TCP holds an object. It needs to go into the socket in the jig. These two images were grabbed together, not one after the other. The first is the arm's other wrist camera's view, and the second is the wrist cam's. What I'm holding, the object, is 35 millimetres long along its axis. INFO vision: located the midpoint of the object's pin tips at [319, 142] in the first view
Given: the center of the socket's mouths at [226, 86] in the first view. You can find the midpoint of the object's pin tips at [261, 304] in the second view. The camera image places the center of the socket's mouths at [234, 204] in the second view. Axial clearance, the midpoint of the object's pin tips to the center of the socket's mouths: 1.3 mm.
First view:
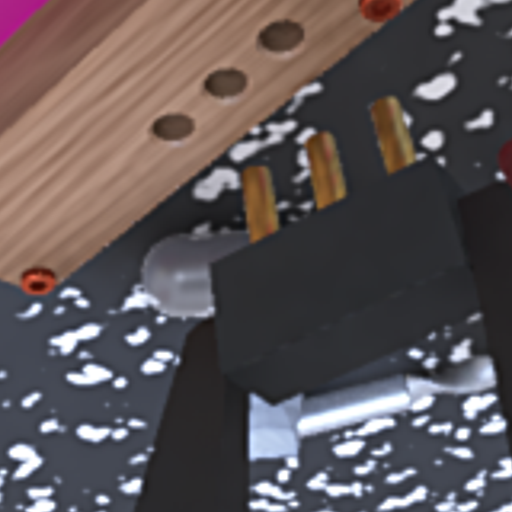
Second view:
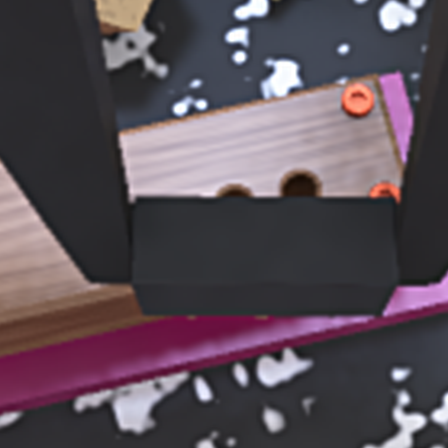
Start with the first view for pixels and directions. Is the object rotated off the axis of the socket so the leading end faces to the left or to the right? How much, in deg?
Left, 1°
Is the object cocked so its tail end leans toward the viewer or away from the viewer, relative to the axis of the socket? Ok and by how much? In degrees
0°
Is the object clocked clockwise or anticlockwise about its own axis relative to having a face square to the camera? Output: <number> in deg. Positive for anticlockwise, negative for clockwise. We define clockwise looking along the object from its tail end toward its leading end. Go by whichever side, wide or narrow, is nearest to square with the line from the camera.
+22
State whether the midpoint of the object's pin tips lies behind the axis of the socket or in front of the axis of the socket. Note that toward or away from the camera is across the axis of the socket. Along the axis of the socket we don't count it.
Behind
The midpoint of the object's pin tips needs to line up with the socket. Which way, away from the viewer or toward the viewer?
Toward
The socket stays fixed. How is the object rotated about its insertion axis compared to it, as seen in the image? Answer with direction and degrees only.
clockwise 14 degrees
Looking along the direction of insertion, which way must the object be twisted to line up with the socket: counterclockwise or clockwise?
counterclockwise
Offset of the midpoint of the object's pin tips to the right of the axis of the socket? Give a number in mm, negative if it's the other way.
+12.5
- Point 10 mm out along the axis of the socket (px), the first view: [233, 138]
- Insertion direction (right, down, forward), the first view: [-0.15, -0.67, 0.73]
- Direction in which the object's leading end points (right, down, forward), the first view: [-0.16, -0.66, 0.73]
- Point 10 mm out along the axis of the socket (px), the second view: [232, 183]
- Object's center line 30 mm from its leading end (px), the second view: [263, 249]
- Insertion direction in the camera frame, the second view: [0.01, 0.20, 0.98]
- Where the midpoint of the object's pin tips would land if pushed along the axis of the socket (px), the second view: [261, 306]
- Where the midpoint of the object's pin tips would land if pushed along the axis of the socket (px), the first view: [318, 135]
